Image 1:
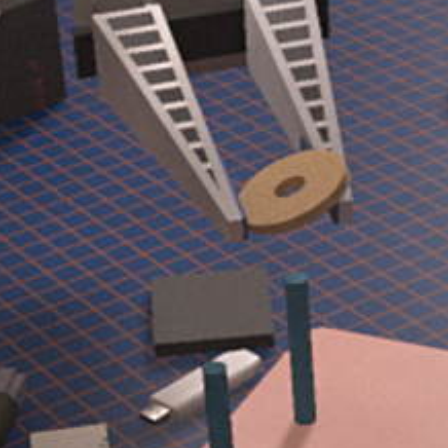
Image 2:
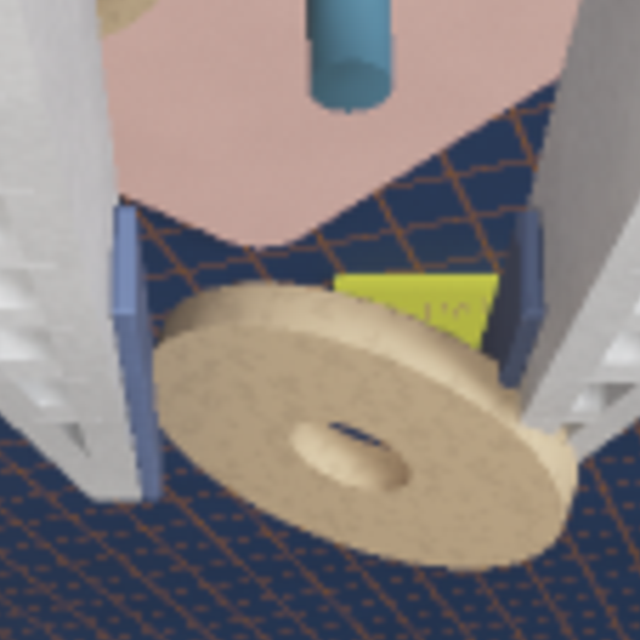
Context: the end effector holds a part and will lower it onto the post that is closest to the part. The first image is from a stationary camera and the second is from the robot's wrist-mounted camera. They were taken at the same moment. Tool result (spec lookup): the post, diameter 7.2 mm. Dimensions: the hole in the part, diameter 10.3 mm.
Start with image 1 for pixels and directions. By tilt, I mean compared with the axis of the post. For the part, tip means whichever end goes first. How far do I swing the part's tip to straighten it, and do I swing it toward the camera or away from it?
4°, toward the camera

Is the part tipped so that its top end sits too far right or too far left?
left

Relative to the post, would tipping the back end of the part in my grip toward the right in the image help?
Yes

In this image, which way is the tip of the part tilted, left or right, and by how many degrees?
Right, 20 degrees

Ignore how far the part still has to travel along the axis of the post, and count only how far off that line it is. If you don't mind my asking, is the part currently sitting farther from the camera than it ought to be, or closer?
closer

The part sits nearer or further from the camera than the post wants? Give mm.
Nearer, 2 mm.

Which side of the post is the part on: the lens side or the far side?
the lens side

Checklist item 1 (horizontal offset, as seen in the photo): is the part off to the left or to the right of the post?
Right

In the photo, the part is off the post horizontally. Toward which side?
The right side
